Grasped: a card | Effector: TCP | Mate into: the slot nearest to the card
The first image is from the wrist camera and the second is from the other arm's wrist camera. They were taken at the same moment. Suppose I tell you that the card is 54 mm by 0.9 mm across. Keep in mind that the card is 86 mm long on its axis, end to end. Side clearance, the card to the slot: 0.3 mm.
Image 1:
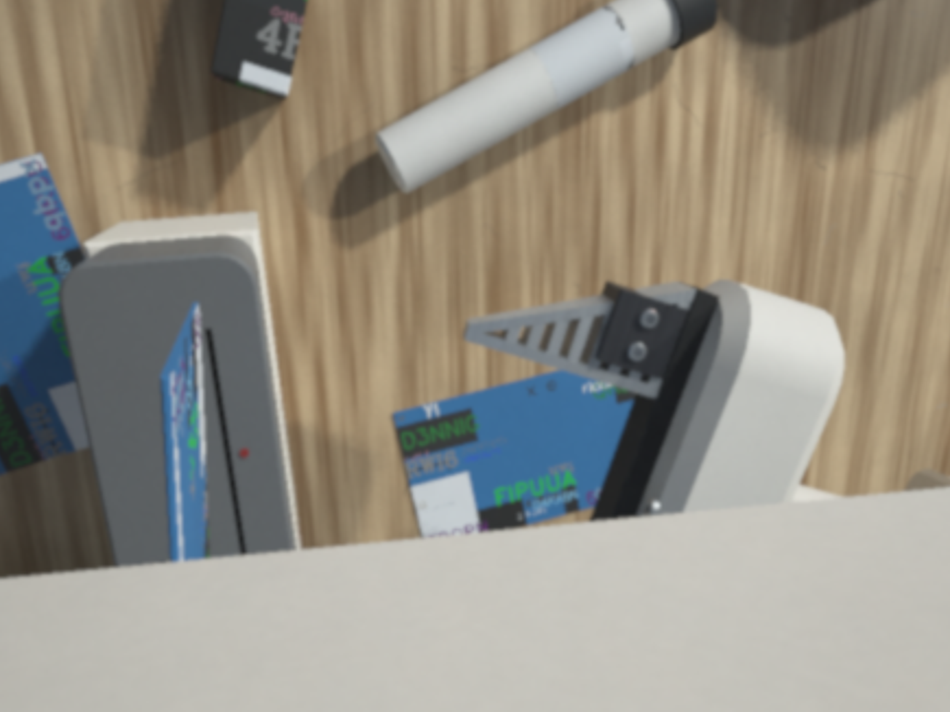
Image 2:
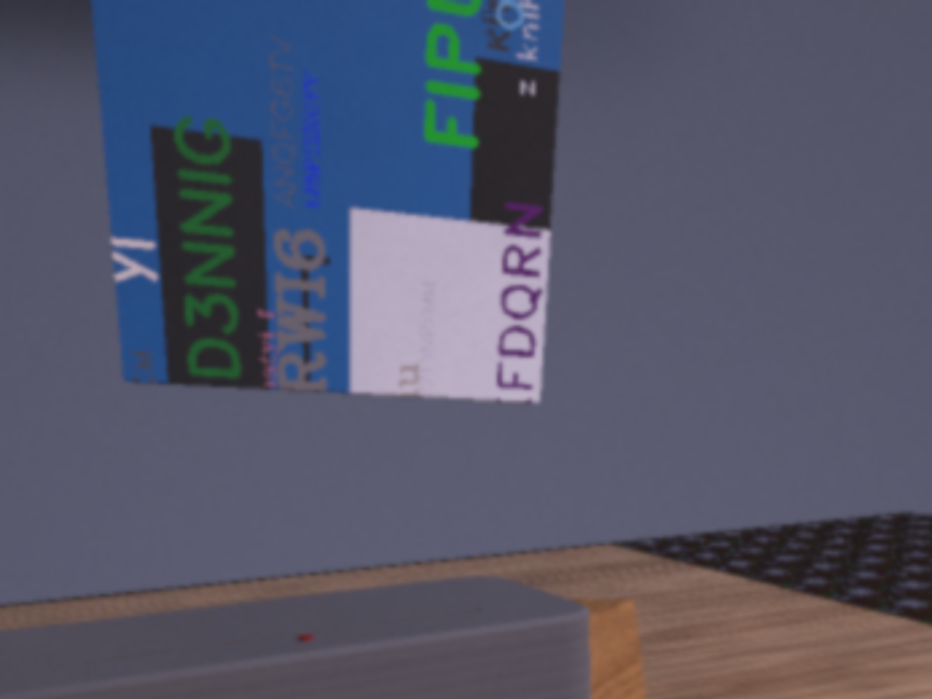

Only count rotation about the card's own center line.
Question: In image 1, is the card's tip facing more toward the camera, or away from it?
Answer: away

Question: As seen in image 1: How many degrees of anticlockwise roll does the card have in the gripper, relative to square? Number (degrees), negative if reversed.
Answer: -5.7
